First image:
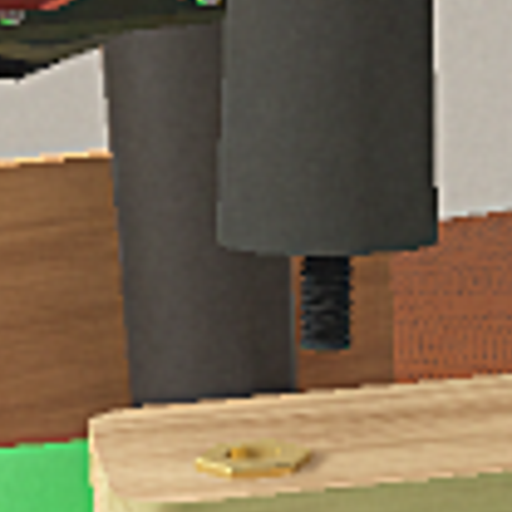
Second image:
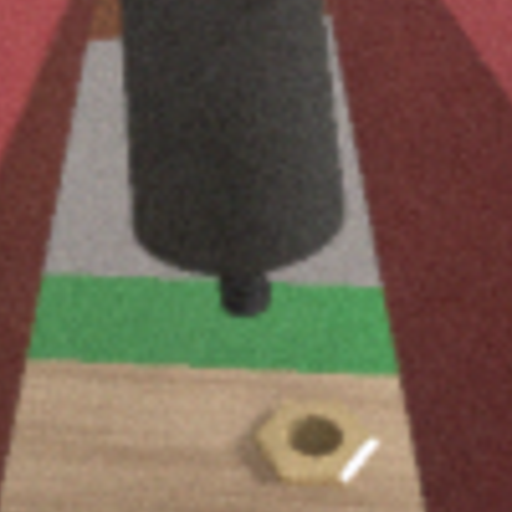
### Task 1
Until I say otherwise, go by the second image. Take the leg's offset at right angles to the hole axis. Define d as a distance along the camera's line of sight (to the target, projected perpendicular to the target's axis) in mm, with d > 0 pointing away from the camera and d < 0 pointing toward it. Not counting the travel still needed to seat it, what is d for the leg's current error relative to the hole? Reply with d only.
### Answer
6.0
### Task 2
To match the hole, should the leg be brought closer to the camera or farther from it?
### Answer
Closer
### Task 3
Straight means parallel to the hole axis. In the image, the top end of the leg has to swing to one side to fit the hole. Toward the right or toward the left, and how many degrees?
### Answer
Toward the right, 2.9°
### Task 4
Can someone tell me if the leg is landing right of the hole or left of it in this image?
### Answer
It's landing left of it.
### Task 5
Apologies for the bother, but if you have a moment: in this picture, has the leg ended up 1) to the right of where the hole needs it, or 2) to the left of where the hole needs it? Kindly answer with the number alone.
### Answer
2
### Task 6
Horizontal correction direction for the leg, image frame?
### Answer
right
